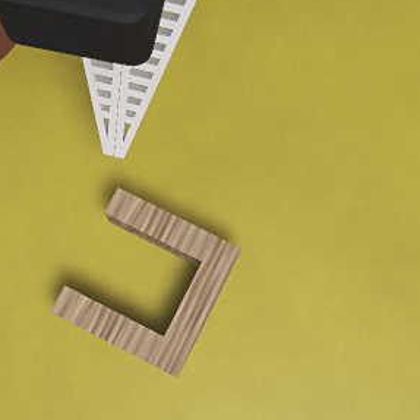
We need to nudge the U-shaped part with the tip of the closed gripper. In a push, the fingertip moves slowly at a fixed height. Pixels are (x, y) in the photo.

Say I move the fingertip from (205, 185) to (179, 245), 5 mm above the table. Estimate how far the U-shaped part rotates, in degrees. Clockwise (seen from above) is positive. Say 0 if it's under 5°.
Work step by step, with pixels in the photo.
In the photo, it goes mostly down.
The center of mass is at (159, 288).
The push's line passes through the center of mass.
Pushing down, through the center of mass, slides it with almost no turn.
Answer: 0
